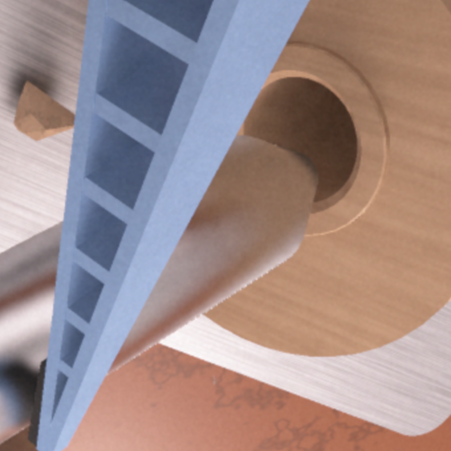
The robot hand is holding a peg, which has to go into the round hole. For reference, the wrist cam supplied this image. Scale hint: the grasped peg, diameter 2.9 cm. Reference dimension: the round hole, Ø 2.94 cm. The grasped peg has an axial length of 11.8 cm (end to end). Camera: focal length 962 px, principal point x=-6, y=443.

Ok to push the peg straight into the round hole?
No. Tilt the peg's back end 2 deg toward the bottom of the picture and 2 deg nearer to the camera, pivoting on its leading end. Move the peg 6.2 mm toward the top of the picture and 5.3 mm further from the camera. Then guide it straight in.
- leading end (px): x=297, y=175
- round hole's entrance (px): x=293, y=144
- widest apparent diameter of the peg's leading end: 48 px
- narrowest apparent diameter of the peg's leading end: 39 px
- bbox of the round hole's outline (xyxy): [238, 80, 352, 206]
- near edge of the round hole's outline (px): x=342, y=112
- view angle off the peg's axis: 40 deg
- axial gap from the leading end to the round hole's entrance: 11.0 mm
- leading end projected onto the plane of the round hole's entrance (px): x=324, y=157
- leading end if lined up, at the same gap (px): x=265, y=162
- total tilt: 3 deg
